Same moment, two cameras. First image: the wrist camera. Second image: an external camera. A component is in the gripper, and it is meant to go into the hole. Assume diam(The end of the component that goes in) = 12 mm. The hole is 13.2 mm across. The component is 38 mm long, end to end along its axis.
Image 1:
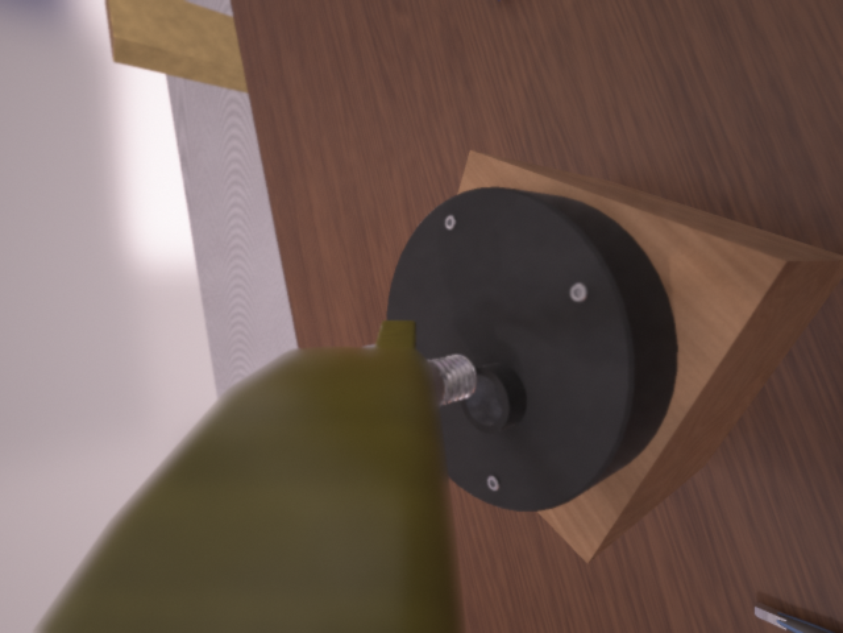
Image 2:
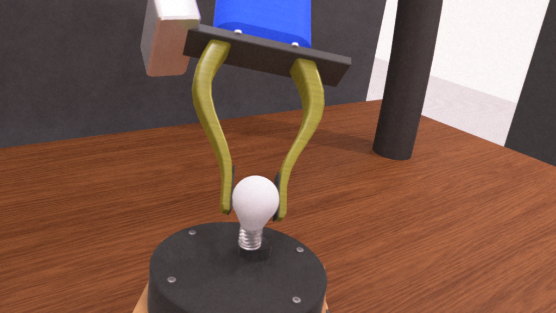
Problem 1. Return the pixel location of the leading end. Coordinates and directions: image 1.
(462,375)
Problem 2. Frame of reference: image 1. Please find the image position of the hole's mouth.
(482,400)
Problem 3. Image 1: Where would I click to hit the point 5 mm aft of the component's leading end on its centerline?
(448,379)
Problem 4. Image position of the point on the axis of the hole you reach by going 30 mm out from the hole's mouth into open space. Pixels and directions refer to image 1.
(388,428)
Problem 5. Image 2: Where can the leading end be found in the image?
(249,244)
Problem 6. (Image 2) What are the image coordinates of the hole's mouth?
(255,241)
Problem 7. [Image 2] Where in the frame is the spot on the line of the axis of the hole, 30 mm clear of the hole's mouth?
(263,190)
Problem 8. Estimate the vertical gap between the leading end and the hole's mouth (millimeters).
1.9 mm
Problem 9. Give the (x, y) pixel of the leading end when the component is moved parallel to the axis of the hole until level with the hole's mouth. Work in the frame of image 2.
(248,247)
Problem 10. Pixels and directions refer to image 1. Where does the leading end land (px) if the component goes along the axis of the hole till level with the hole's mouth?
(467,374)
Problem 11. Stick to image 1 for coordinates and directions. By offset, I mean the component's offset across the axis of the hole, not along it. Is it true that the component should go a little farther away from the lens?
No
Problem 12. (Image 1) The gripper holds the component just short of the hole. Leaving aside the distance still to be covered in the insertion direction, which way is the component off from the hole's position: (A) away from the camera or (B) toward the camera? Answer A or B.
A
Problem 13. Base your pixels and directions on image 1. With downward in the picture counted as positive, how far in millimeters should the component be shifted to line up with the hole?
+7.5 mm
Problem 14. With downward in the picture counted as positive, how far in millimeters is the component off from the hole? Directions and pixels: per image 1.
-7.5 mm
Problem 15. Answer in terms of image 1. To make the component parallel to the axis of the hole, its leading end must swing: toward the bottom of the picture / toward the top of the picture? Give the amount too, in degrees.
0°
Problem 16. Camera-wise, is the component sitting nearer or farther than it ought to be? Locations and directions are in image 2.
nearer
